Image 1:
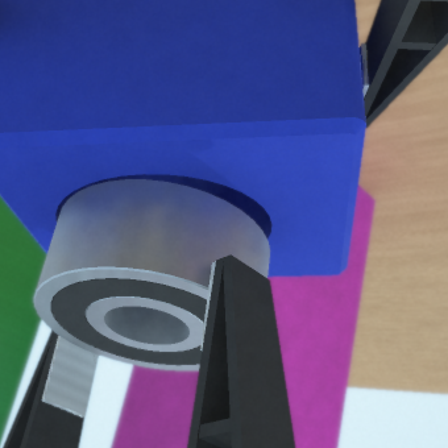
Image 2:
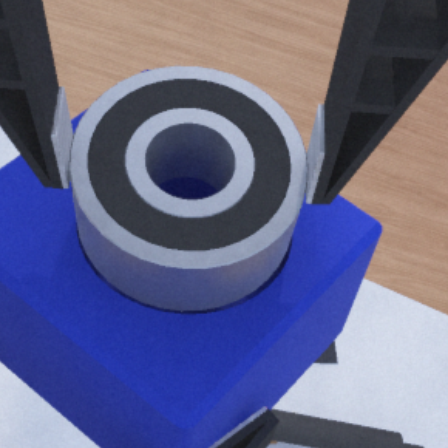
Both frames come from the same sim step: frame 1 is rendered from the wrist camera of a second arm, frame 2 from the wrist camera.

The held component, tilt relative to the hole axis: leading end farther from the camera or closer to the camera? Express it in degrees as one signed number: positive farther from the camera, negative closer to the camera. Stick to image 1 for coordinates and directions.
6
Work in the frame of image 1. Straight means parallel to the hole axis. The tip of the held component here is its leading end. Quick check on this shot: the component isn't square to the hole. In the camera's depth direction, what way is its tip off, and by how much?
Away from the camera, 6°
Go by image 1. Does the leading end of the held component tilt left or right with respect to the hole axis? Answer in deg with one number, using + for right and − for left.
7
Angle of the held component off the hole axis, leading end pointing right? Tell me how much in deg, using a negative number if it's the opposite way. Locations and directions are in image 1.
7
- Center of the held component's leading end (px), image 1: (164, 243)
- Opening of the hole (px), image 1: (164, 227)
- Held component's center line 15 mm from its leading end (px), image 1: (150, 309)
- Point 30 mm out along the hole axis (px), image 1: (156, 371)
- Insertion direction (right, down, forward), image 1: [0.02, -0.89, 0.45]
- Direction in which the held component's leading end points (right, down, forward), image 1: [0.13, -0.82, 0.55]
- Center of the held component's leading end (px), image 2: (186, 211)
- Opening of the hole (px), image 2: (186, 223)
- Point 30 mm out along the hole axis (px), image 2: (195, 116)
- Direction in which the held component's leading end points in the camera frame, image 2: [-0.11, 0.41, 0.91]
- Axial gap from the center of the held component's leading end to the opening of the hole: 3.8 mm
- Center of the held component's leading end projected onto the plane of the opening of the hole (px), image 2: (185, 223)
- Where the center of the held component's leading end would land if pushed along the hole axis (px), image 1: (165, 227)
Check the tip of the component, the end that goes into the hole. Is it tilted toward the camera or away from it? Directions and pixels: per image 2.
Away from it
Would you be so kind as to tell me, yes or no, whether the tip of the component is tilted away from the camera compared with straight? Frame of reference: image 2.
Yes
